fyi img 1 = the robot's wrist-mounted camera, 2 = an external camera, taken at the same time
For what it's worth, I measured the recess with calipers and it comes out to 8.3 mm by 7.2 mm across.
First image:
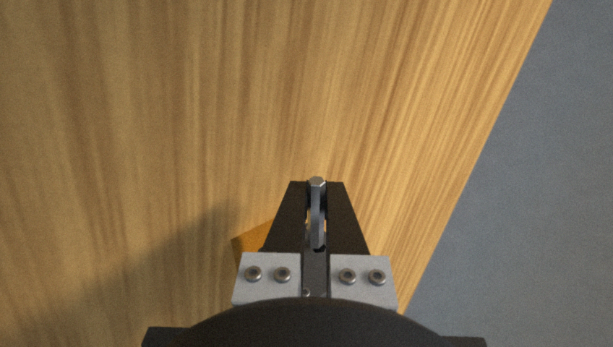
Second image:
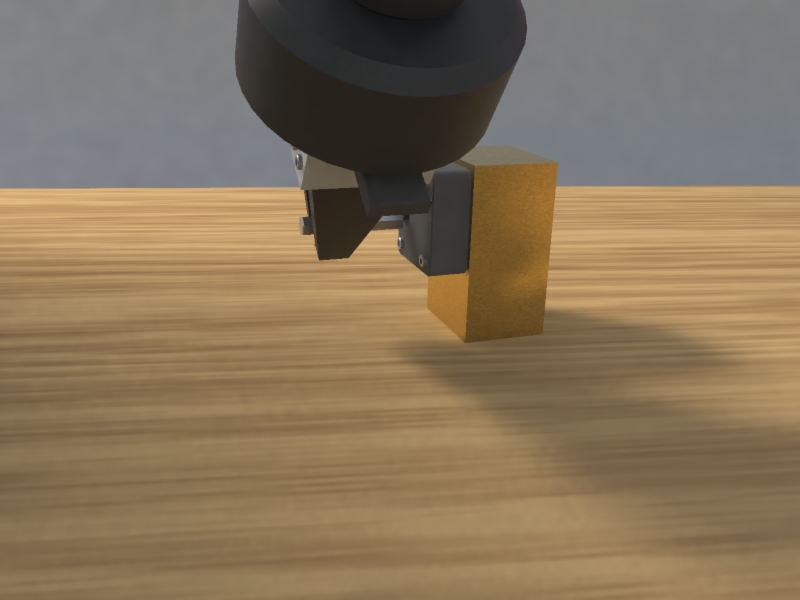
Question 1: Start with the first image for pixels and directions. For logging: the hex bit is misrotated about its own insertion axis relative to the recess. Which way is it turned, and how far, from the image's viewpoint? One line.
clockwise 16 degrees

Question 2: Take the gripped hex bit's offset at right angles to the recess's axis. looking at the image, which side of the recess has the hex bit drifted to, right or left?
left

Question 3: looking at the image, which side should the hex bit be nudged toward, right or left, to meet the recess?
right

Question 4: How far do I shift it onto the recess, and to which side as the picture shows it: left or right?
2 mm to the right
